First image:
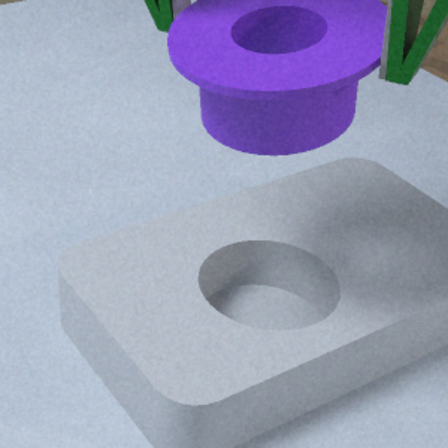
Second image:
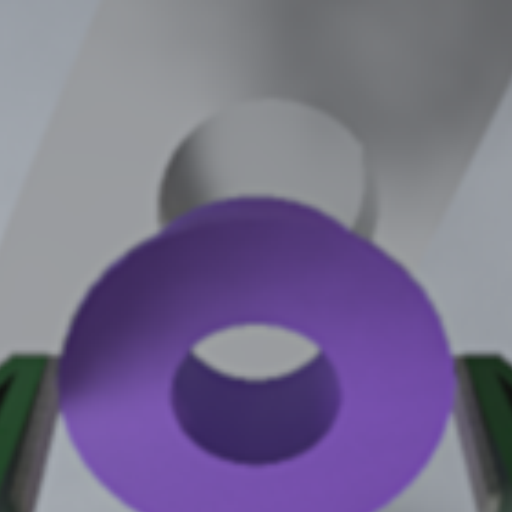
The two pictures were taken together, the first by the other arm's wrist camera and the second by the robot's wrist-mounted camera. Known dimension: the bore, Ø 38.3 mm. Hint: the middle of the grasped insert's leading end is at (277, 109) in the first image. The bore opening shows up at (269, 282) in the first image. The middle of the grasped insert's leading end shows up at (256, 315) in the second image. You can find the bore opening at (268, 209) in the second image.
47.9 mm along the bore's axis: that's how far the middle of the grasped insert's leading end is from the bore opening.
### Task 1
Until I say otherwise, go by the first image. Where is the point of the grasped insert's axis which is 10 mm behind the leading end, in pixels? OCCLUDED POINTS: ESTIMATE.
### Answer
(277, 69)
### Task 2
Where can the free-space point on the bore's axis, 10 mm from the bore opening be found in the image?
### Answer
(274, 252)
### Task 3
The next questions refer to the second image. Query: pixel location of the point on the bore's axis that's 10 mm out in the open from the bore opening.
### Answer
(273, 226)
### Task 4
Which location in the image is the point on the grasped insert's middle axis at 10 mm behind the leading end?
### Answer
(256, 356)
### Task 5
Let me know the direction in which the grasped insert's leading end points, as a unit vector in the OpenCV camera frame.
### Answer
[0.00, -0.44, 0.90]
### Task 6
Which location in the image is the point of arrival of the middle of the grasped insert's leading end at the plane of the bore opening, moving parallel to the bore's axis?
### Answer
(236, 212)
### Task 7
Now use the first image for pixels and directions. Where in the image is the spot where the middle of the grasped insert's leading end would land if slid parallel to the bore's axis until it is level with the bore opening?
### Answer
(250, 275)
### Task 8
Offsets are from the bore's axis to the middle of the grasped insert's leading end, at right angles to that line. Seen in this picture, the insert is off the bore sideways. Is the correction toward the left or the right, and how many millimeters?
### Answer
Toward the right, 5.3 mm
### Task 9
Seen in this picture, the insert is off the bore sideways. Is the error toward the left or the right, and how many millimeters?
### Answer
Toward the left, 5.3 mm
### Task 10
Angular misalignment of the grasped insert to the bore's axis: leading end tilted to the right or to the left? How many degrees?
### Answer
7° right
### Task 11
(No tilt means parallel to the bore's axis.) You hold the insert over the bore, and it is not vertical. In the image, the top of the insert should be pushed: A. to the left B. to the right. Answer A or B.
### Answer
B
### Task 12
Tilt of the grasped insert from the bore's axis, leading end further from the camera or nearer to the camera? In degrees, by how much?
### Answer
7° further
